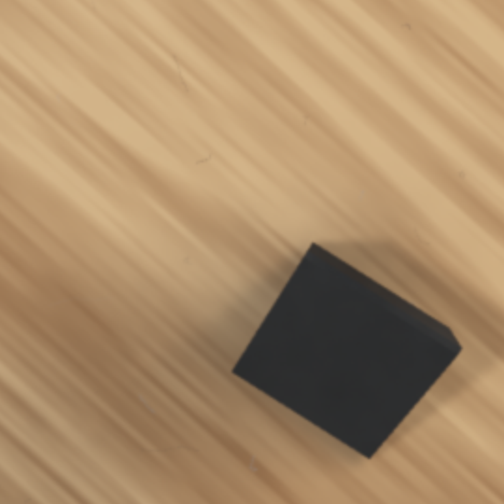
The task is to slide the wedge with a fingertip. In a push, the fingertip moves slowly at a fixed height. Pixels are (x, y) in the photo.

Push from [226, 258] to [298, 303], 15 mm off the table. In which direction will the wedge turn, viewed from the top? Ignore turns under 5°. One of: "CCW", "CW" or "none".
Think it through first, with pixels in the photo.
In the photo, it goes mostly right.
The center of mass is at [352, 337].
The push's line passes through the center of mass.
Pushing right, through the center of mass, slides it with almost no turn.
Answer: none
